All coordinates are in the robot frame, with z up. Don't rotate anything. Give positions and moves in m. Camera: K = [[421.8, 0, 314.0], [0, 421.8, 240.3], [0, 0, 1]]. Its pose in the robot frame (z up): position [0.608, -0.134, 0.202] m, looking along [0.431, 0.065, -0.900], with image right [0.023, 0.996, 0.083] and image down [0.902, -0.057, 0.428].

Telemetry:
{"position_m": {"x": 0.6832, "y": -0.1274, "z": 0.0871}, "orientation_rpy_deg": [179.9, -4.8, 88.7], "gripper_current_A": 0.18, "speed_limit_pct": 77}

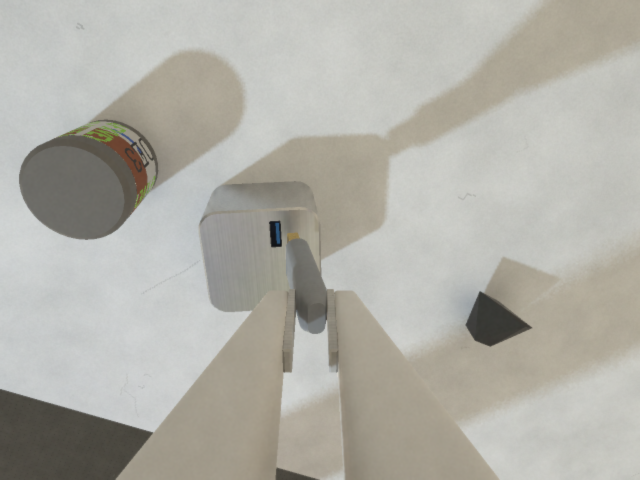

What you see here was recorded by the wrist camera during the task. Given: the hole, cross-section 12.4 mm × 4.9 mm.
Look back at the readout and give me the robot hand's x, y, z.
{"x": 0.6832, "y": -0.1274, "z": 0.0871}
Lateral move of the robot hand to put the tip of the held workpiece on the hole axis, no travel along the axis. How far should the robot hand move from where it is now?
{"x": -0.0007, "y": -0.0068, "z": 0.0000}
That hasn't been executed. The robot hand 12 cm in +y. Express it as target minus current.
{"x": 0.0000, "y": 0.1200, "z": 0.0000}
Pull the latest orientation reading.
[179.9, -4.8, 88.7]
